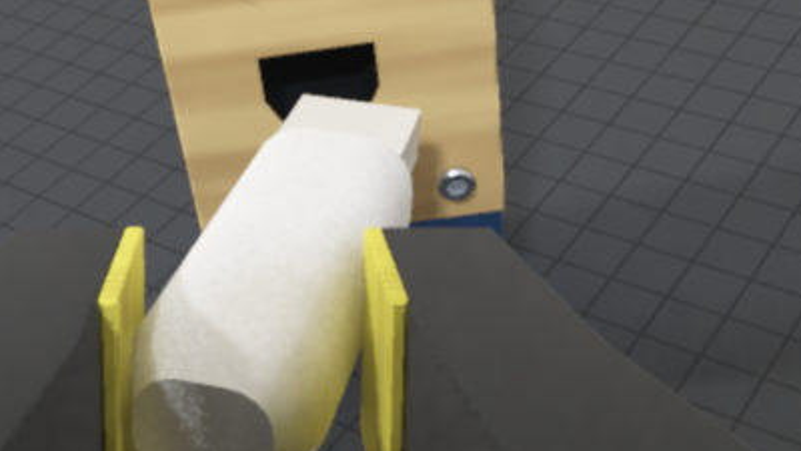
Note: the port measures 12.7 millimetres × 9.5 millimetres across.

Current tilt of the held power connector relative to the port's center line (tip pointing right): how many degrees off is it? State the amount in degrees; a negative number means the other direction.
+15

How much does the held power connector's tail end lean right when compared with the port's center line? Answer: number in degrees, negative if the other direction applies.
-15

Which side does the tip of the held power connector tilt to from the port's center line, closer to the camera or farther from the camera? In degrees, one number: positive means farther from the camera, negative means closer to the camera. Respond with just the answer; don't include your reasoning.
+14

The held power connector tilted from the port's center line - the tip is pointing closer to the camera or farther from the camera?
farther

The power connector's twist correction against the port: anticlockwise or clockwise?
The twist correction is anticlockwise.

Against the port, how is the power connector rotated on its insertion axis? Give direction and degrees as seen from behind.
Clockwise 9°

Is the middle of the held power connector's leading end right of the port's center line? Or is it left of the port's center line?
right

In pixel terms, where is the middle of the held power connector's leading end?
(359, 141)

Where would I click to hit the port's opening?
(320, 86)

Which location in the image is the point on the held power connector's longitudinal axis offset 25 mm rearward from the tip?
(300, 253)

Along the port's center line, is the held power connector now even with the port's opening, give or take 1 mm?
no

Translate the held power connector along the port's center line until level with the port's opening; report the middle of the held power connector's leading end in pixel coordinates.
(350, 81)

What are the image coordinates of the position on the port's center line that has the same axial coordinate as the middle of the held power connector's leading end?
(327, 147)
